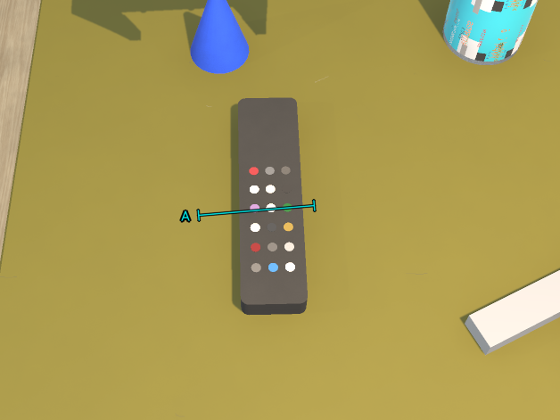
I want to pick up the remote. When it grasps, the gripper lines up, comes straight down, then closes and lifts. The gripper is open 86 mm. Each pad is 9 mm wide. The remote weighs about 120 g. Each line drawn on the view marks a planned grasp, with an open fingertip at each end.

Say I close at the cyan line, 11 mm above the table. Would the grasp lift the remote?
Yes.
